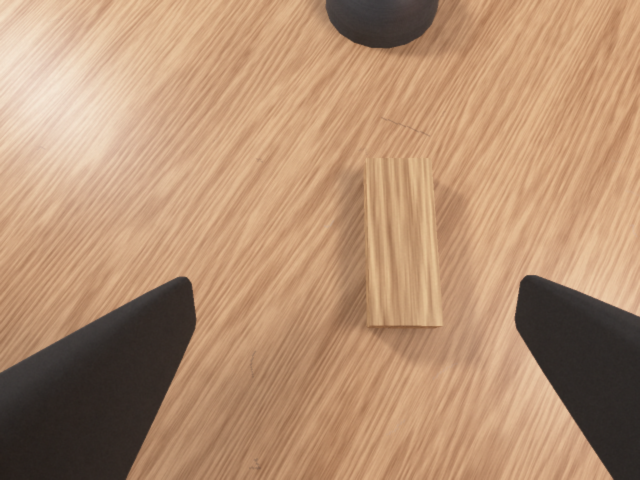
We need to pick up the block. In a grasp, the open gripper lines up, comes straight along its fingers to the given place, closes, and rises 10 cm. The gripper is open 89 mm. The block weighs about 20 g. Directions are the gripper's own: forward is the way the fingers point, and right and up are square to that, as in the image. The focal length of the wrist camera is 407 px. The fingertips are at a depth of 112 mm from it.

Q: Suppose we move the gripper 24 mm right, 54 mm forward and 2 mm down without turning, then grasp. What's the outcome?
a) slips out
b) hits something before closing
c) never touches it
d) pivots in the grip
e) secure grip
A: c

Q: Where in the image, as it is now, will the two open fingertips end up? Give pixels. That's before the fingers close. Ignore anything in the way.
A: (295, 242) and (519, 241)

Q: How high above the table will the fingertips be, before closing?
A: 22 mm

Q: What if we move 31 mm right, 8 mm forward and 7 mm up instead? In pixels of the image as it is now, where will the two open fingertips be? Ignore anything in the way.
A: (305, 265) and (618, 263)

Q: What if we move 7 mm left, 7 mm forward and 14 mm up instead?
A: (170, 247) and (487, 244)
